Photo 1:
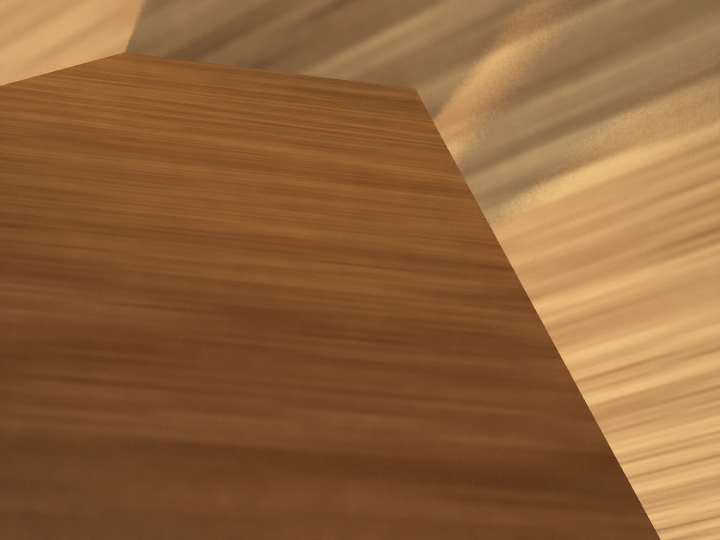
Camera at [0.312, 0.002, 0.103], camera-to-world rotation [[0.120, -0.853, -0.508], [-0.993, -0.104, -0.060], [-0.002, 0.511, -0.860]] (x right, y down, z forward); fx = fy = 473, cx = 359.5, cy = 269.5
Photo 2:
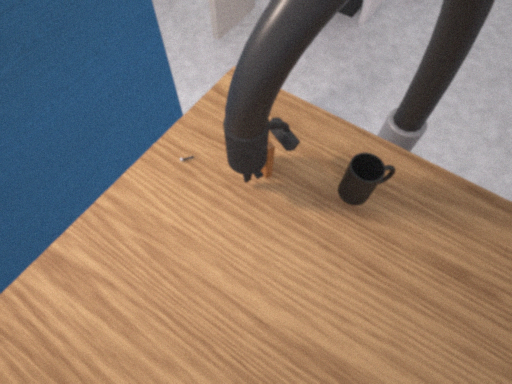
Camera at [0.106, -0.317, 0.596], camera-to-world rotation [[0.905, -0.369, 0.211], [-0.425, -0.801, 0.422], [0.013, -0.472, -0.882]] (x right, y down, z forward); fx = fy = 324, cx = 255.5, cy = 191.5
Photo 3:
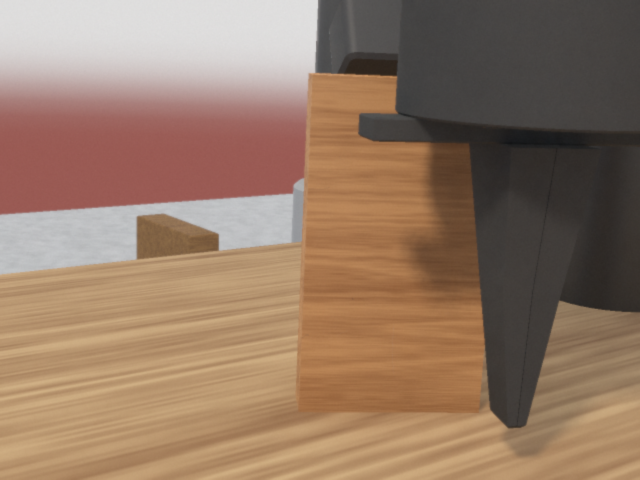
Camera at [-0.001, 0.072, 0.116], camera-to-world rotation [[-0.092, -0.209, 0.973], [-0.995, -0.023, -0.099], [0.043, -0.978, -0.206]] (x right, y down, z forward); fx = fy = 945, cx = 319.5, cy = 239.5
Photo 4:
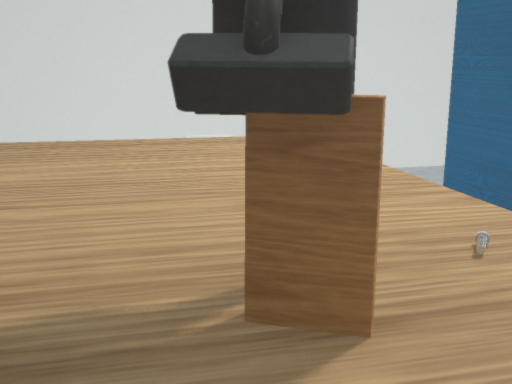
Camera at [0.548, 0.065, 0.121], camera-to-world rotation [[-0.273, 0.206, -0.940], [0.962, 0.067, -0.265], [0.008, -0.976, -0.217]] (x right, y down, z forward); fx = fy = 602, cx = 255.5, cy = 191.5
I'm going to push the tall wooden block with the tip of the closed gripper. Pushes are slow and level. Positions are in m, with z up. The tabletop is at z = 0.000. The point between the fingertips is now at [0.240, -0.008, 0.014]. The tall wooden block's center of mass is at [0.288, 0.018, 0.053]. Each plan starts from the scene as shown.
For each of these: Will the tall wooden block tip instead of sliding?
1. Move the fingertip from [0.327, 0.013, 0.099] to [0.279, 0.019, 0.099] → Yes
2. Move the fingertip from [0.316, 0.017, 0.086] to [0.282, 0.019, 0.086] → Yes
